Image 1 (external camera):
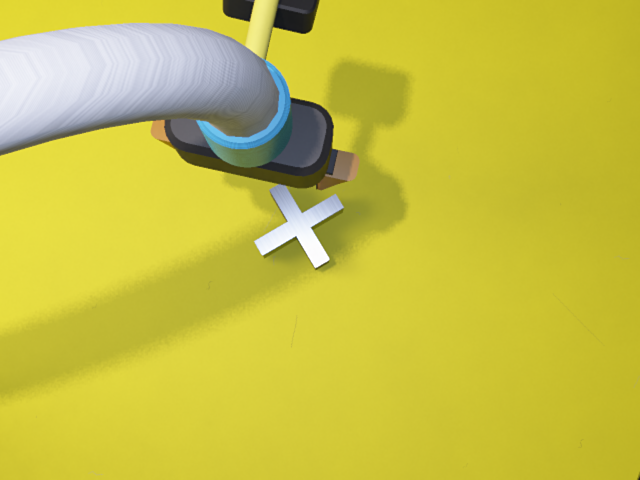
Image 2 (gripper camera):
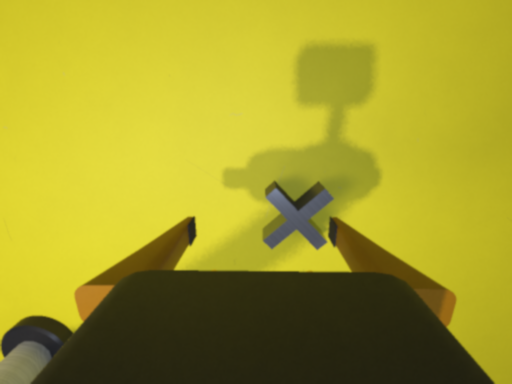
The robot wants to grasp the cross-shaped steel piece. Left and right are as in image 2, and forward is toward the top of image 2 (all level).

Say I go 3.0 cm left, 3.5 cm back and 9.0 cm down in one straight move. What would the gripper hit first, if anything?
The cross-shaped steel piece
